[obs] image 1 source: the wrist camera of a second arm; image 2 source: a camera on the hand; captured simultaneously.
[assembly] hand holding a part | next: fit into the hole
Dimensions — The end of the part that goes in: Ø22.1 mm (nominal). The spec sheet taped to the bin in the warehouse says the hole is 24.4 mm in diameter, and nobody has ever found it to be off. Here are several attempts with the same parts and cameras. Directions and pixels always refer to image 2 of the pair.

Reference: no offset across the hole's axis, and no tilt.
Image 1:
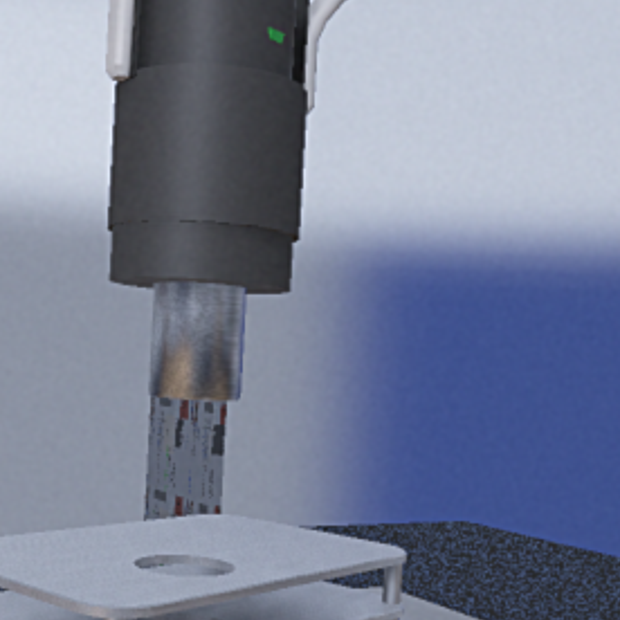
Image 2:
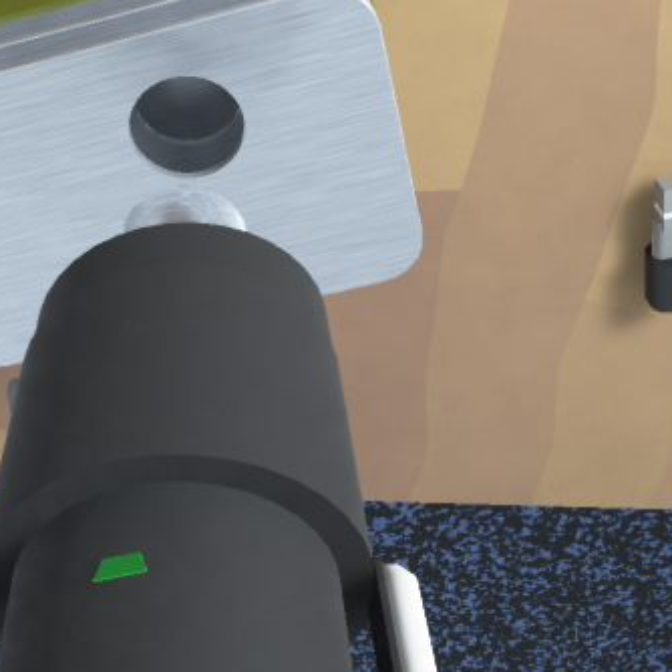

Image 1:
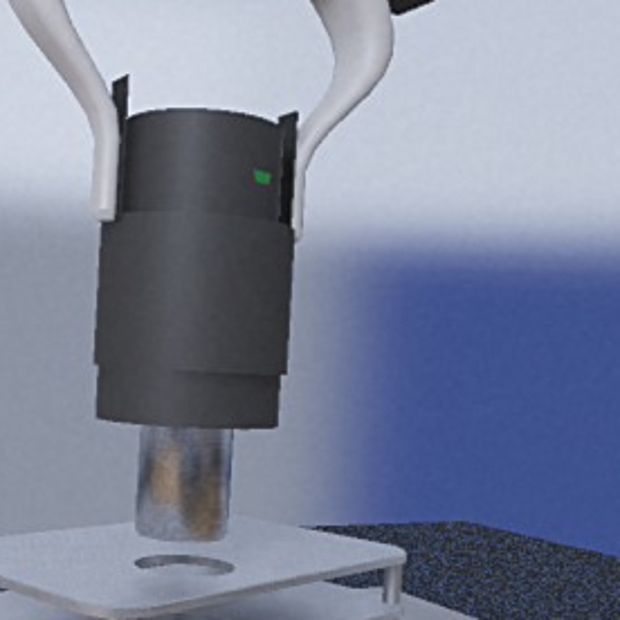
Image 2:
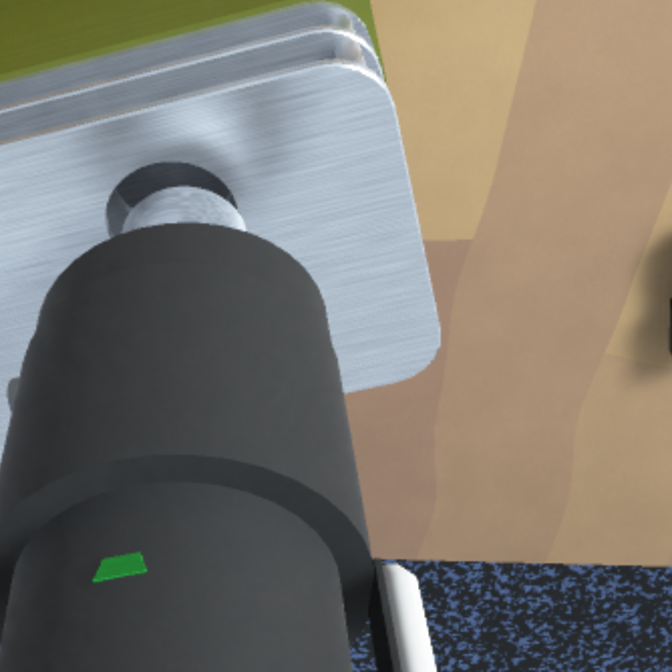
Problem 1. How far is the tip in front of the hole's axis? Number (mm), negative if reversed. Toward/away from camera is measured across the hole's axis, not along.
1.4

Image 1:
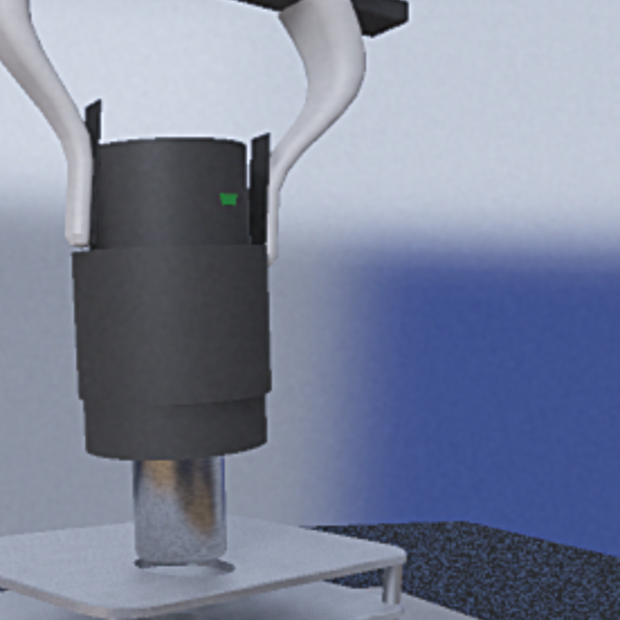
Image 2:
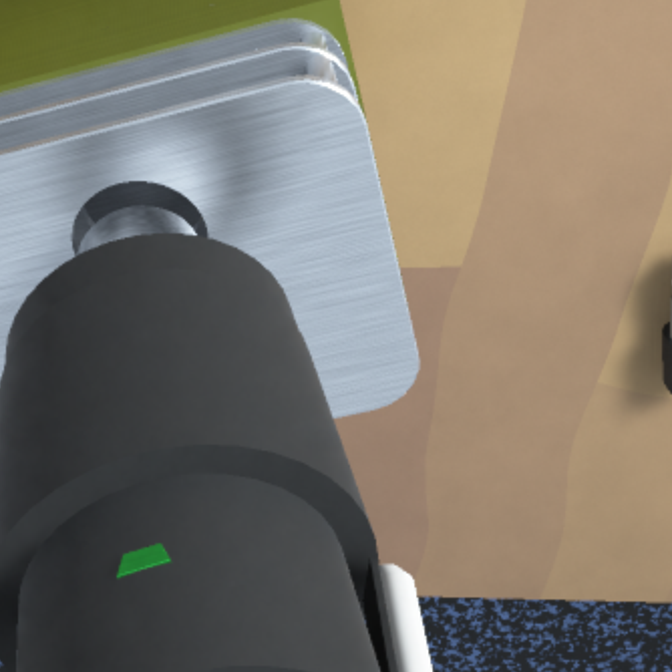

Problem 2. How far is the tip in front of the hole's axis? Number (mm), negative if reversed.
-1.9

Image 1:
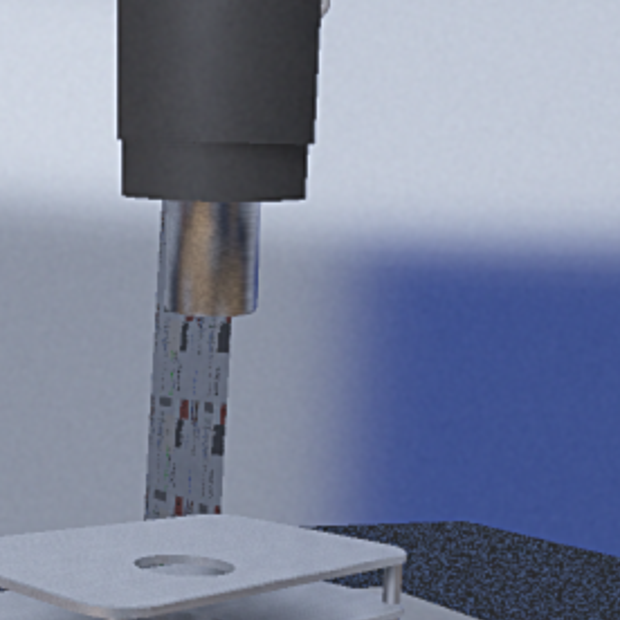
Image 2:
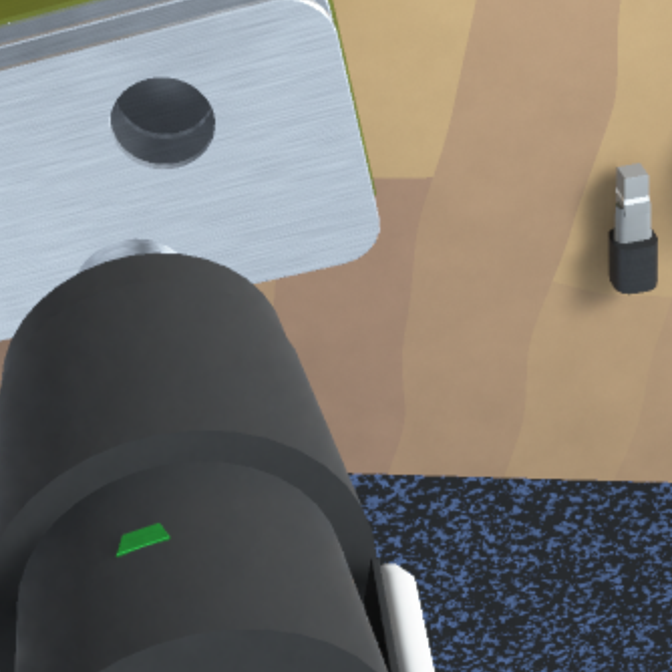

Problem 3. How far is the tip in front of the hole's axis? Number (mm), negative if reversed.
-0.4

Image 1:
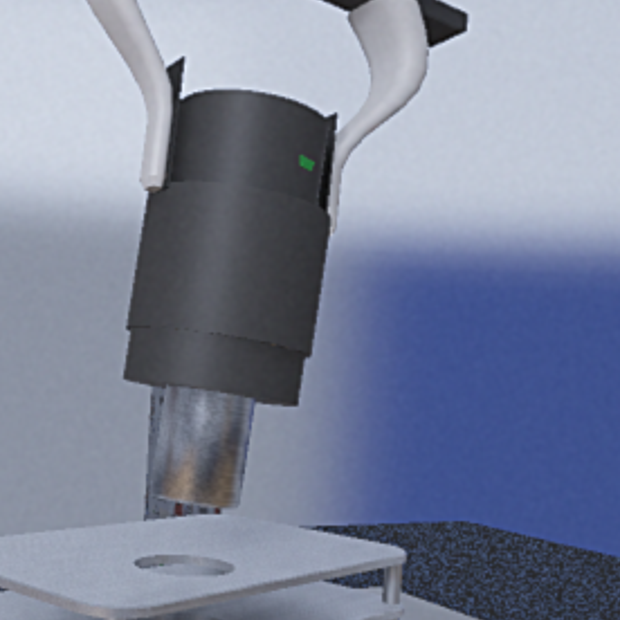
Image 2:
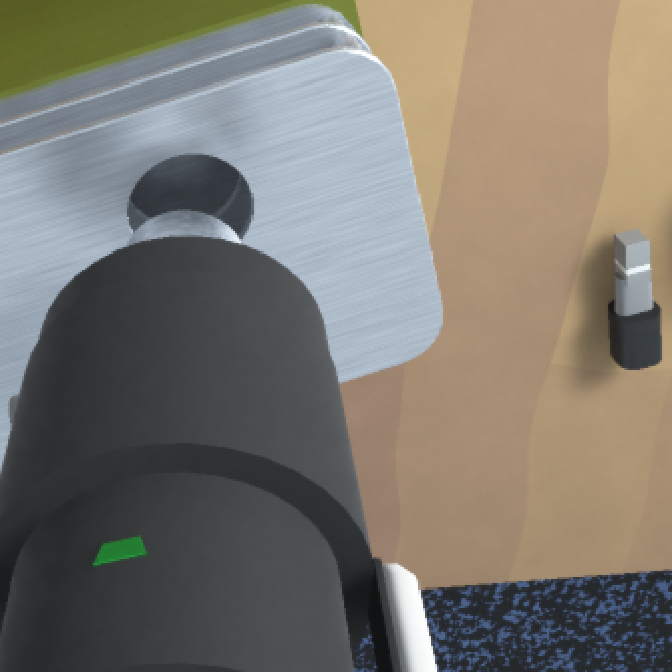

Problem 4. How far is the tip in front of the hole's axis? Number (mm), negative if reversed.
-1.5

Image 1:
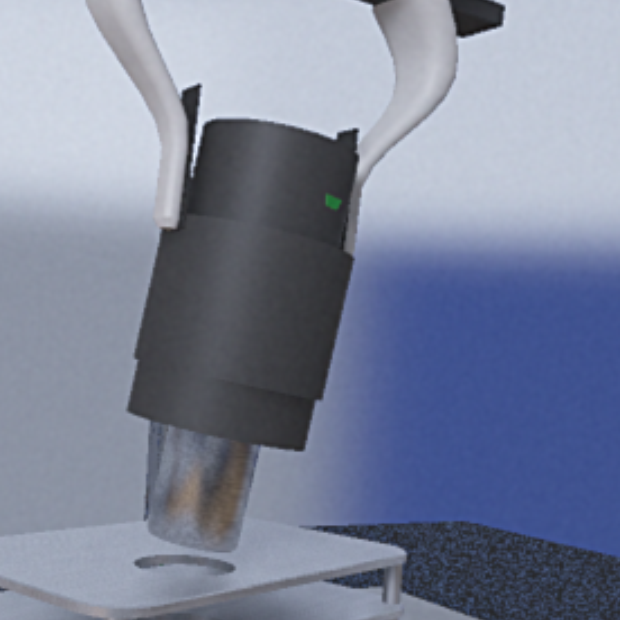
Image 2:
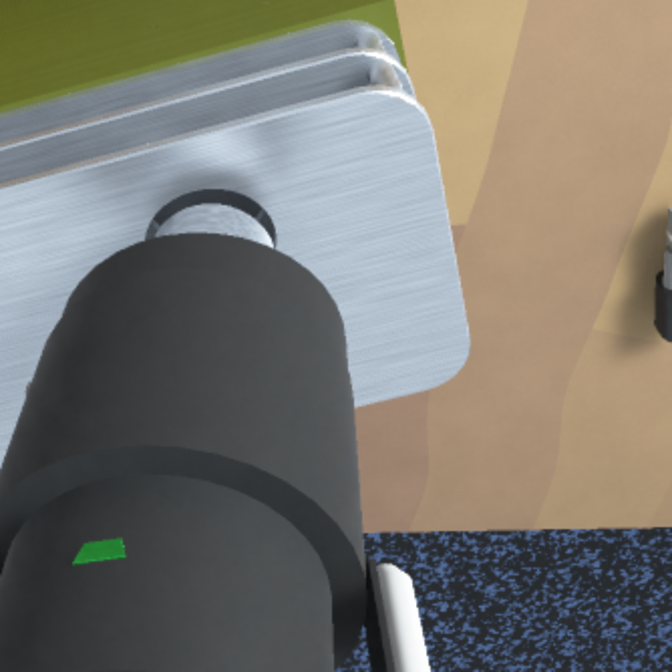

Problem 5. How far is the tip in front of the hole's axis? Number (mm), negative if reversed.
2.4
